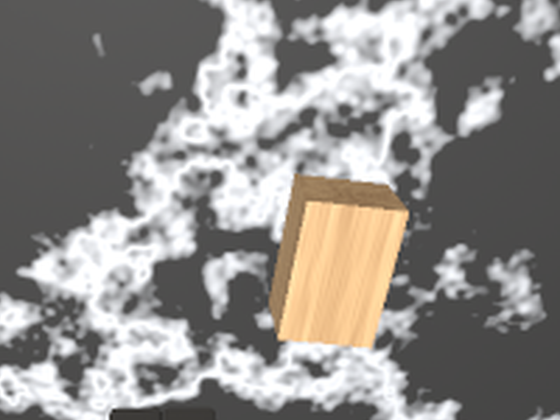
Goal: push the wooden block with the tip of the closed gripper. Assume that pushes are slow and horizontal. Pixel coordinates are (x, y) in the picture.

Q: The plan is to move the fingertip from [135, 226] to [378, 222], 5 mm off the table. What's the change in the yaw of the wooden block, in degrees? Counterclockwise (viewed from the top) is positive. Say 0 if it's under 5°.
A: -58
